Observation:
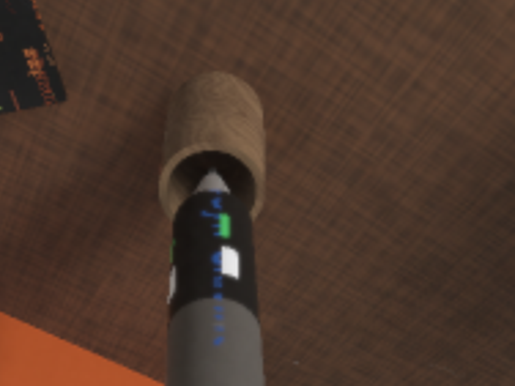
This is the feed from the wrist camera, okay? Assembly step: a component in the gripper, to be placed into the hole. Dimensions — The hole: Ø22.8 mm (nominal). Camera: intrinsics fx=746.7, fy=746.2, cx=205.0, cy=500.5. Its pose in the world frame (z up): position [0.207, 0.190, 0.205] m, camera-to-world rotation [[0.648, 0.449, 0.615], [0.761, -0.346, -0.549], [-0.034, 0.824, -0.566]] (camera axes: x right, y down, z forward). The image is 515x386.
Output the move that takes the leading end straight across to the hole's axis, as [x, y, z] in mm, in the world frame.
[4.5, -3.9, 0.0]

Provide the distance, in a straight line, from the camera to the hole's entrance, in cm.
20.4 cm

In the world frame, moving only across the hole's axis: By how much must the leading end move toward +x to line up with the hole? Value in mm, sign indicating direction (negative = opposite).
4.5

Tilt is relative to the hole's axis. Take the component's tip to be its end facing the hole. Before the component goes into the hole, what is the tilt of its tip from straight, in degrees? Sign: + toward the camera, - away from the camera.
-5°

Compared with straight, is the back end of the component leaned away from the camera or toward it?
Toward the camera

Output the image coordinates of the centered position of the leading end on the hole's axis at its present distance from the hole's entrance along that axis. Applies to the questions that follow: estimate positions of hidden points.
(211, 193)

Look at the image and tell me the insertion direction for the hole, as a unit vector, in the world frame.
[0.00, 0.00, -1.00]

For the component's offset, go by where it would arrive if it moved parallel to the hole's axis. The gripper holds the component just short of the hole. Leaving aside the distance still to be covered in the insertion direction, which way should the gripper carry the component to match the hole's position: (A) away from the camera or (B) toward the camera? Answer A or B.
A

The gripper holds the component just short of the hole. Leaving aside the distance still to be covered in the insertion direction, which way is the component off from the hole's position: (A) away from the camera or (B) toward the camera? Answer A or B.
B

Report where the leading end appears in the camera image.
(211, 171)

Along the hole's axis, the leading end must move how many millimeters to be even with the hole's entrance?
0.2 mm

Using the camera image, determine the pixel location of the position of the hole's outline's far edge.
(209, 231)

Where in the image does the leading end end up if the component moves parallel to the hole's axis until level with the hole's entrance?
(211, 171)

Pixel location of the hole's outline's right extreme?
(256, 195)

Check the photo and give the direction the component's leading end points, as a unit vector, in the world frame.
[0.04, -0.08, -1.00]

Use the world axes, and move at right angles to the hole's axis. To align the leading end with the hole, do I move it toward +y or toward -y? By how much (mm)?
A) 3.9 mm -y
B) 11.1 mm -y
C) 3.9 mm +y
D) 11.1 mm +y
A

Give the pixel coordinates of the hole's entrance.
(211, 193)

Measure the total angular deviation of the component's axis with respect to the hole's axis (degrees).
5
